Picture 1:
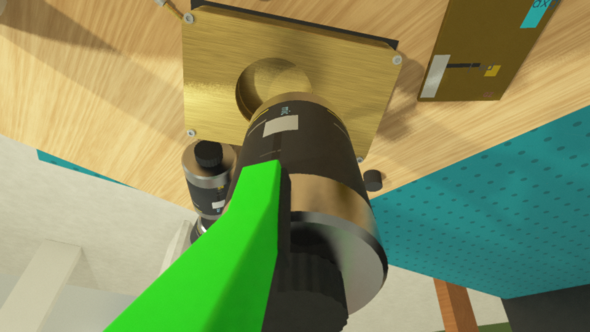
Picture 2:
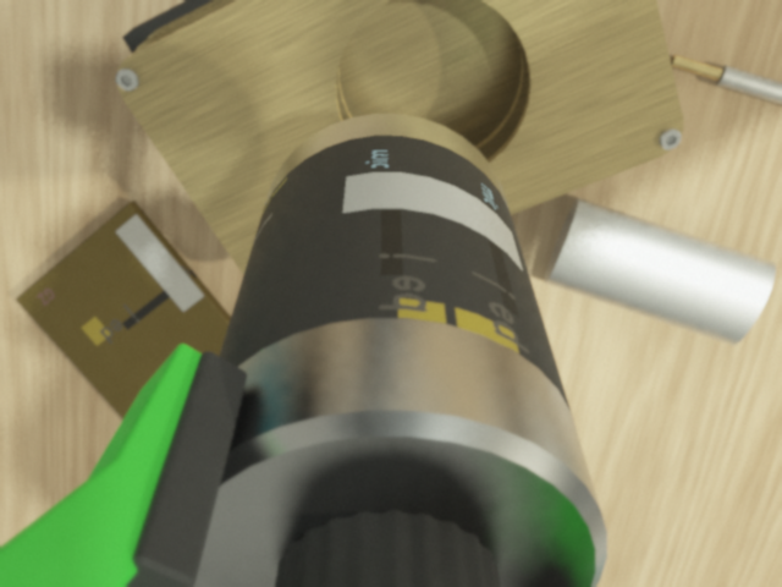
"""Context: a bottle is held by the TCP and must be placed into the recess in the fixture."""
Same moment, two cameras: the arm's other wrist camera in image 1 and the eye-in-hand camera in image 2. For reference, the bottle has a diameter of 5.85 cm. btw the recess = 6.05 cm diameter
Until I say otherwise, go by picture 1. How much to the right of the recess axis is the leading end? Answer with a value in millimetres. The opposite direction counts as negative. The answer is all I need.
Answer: 17.5
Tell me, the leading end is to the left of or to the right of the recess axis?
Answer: right
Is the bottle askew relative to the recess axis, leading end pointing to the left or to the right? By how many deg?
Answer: 0°
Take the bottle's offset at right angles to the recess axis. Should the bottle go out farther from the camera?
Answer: Yes
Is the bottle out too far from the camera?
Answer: No
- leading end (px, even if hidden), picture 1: [297, 138]
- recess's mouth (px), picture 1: [274, 97]
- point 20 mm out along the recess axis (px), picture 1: [272, 107]
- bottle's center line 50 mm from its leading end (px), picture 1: [297, 191]
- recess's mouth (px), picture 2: [432, 93]
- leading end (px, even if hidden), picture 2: [386, 227]
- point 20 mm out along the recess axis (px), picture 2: [436, 116]
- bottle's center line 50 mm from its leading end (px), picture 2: [386, 360]
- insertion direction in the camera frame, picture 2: [0.00, -0.57, 0.82]
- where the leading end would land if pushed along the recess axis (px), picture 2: [387, 126]
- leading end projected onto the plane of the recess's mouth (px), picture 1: [296, 97]
